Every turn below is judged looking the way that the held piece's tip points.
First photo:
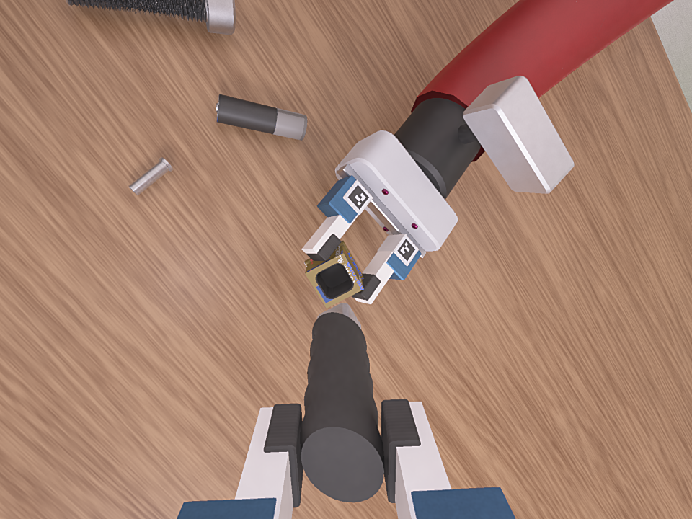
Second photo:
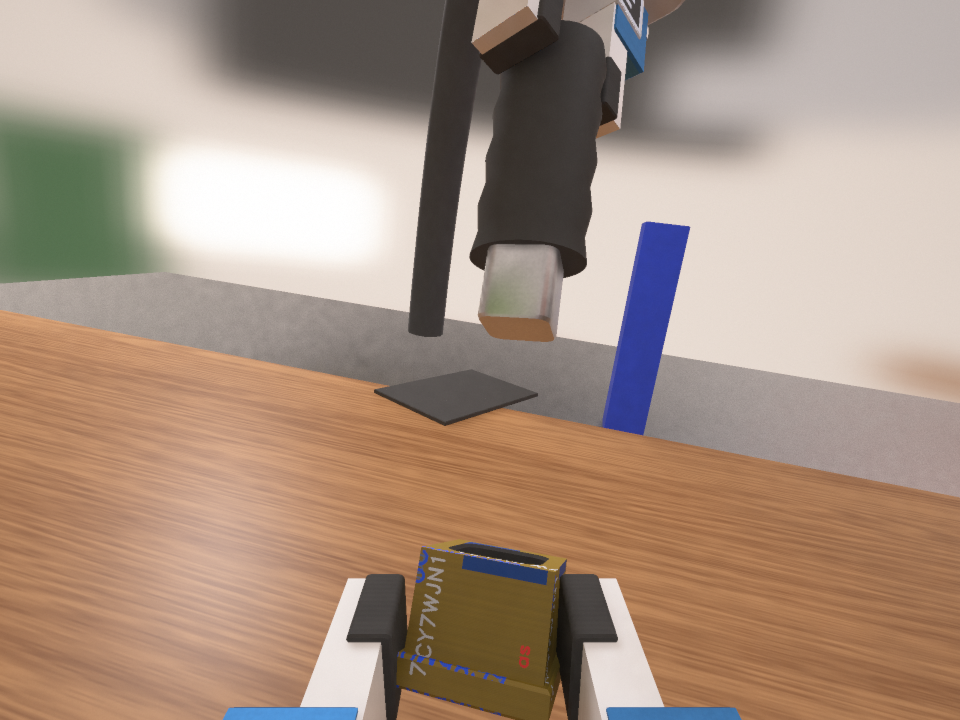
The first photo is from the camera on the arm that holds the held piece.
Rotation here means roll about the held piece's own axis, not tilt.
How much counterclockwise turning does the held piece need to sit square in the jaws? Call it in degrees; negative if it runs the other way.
-27
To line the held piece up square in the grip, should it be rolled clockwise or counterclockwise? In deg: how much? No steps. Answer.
Clockwise, 27 deg
